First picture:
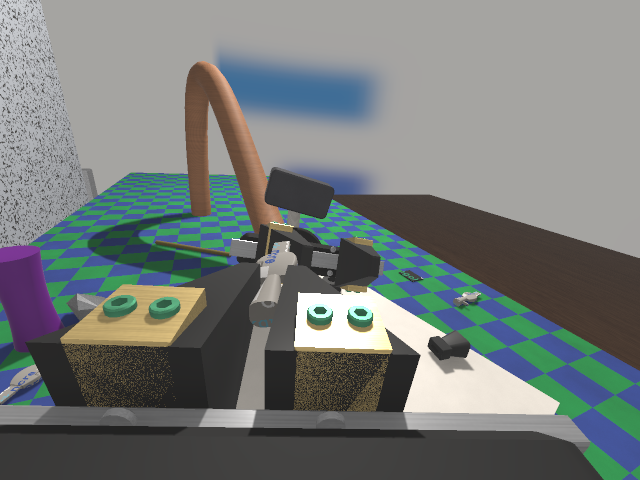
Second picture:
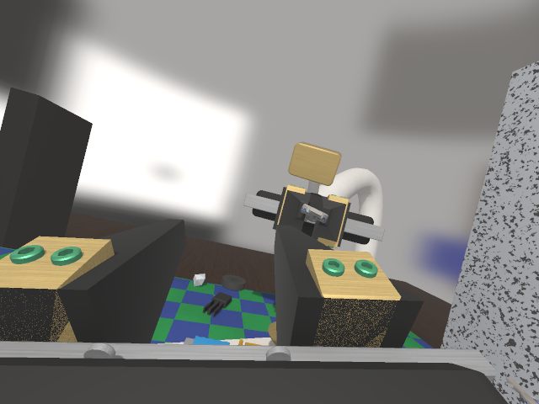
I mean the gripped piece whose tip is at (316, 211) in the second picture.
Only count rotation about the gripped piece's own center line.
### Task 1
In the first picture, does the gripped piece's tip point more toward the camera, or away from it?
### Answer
Away
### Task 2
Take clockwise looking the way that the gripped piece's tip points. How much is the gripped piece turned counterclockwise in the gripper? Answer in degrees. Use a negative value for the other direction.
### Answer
12
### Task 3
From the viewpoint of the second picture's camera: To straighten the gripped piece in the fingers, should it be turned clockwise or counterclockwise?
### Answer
Counterclockwise
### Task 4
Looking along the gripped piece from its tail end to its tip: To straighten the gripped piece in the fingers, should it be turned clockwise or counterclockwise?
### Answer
Clockwise
